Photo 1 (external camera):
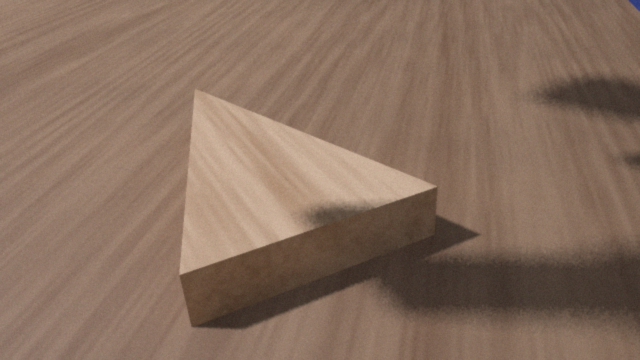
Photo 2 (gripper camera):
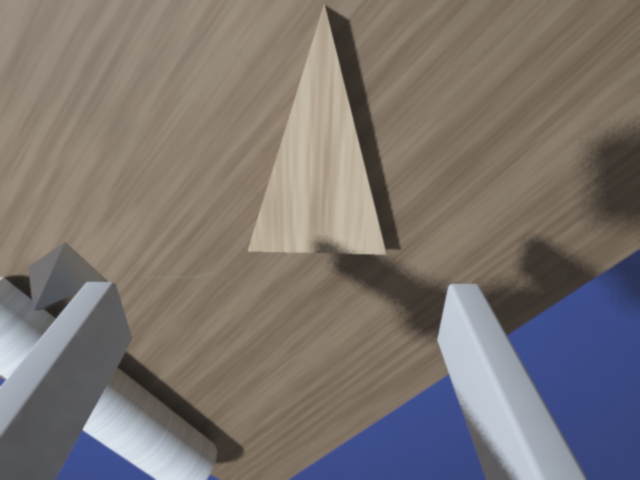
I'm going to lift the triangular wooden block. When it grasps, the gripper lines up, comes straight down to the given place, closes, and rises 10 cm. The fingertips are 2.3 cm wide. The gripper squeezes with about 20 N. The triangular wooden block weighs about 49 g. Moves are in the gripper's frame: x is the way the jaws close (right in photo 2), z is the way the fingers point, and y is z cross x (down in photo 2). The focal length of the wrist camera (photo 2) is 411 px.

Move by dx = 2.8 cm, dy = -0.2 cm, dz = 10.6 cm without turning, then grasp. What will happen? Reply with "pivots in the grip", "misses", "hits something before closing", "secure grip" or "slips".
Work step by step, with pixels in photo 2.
Open fingertips: (259, 176) and (443, 178)
Their height above the table: 0.9 cm
Way in: clear.
The fingers overlap it by 0.8 cm from their tips.
Width at the pads: 5.7 cm
Once gripped, the pads press on it about 20° from head-on.
Weight: about 49 g
Center of mass: (319, 179), 0.2 cm horizontally from the middle of where it's gripped
The pads can hold that.
Answer: secure grip

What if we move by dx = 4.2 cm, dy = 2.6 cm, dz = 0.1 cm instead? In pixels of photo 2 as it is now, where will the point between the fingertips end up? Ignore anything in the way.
(410, 370)

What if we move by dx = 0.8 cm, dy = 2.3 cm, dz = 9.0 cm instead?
(313, 234)
